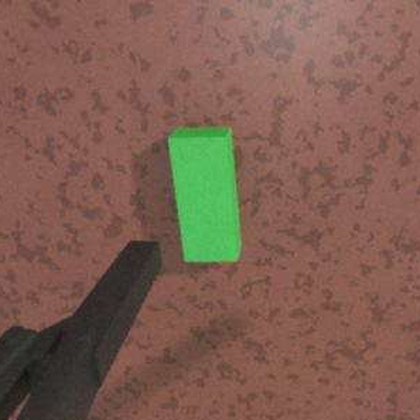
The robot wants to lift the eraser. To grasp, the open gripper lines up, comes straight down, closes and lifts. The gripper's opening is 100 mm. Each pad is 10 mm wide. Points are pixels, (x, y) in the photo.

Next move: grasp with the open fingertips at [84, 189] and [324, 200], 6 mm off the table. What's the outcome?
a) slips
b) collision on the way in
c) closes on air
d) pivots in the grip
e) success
e
